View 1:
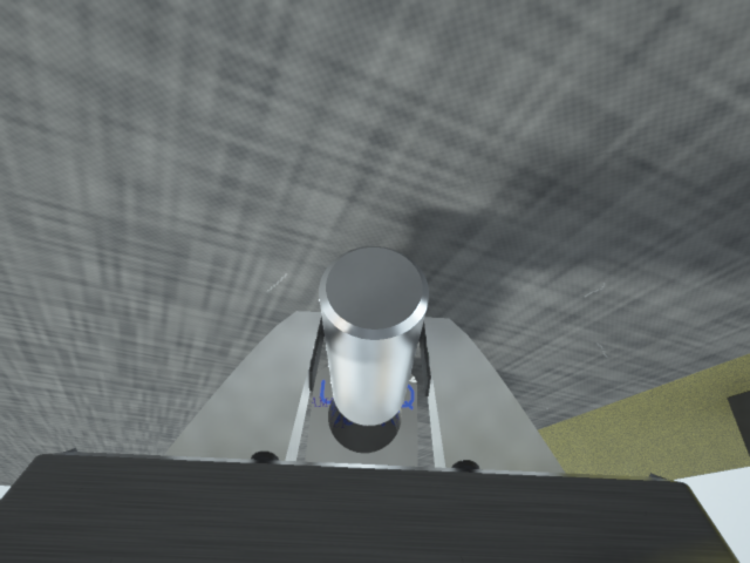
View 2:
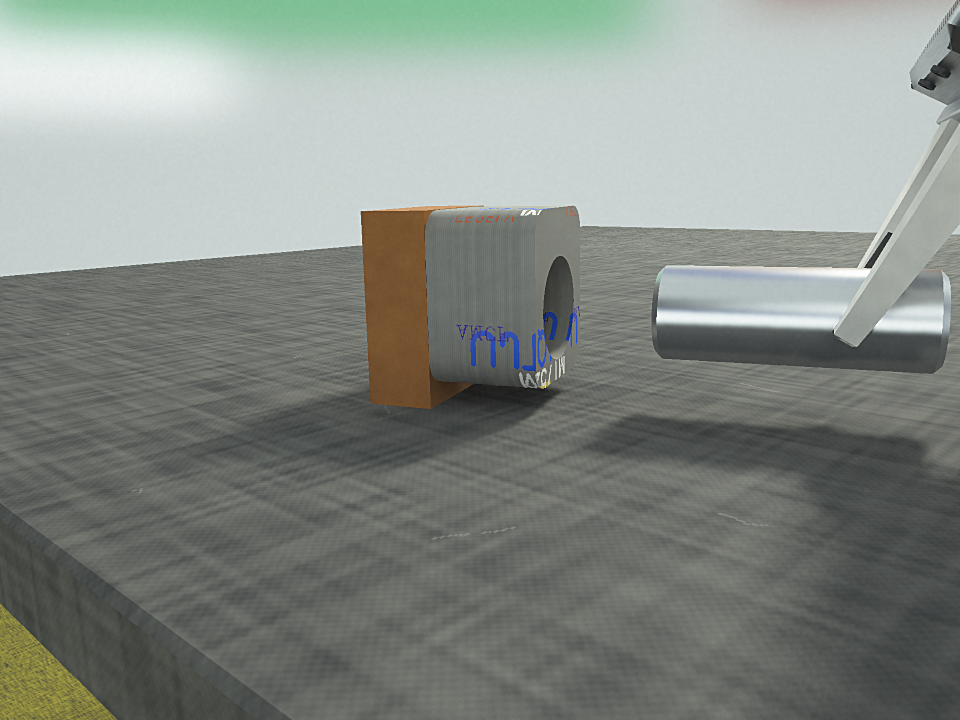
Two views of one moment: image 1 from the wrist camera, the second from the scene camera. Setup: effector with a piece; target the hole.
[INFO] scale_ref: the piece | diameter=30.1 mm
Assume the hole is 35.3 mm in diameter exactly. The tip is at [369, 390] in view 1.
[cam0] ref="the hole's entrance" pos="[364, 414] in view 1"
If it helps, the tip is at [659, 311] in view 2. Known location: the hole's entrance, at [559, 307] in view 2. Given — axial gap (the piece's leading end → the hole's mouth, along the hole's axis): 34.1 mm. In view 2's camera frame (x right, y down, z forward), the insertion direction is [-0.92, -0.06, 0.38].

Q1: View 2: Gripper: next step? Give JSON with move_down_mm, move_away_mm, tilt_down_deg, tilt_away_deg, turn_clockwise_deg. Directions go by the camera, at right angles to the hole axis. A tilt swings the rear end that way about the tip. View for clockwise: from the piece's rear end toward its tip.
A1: {"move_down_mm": -0.2, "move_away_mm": 1.4, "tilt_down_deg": 0, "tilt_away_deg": 0, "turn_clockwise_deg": 0}
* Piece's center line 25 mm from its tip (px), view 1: [370, 367]
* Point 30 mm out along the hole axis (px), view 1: [365, 393]
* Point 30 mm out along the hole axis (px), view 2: [647, 310]
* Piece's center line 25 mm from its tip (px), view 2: [739, 314]
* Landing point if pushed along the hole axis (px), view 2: [558, 308]
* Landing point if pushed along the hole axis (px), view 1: [367, 415]
